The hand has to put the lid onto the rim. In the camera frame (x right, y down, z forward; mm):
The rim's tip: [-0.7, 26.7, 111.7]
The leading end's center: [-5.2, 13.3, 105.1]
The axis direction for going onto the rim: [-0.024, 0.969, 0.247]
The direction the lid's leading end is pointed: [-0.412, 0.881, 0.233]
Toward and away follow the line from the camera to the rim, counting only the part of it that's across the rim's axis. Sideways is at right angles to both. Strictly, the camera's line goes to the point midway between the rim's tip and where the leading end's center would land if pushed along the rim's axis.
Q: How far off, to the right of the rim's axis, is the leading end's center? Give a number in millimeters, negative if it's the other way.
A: -4.9
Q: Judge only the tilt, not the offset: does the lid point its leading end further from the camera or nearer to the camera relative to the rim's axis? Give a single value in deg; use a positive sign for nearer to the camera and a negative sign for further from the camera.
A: -1.0
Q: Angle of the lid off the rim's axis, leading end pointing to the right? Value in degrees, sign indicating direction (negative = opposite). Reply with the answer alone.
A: -23.0
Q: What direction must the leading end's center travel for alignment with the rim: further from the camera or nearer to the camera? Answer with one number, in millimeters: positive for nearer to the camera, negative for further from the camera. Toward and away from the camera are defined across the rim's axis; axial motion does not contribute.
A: -3.1
